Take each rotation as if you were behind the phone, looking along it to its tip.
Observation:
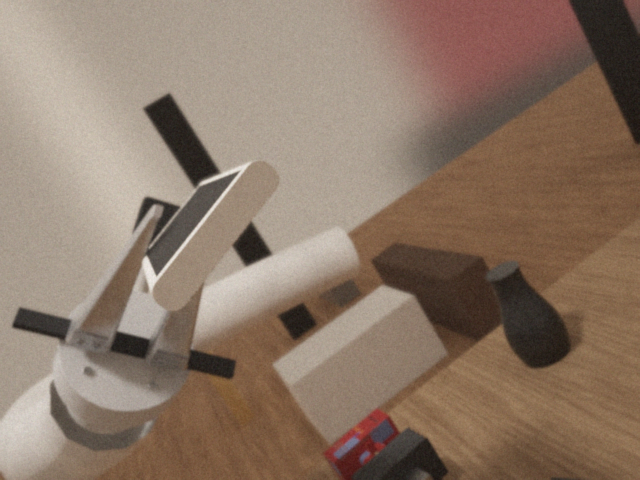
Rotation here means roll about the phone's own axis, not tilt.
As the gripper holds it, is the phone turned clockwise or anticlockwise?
Anticlockwise
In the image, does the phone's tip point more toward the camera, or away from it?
Toward
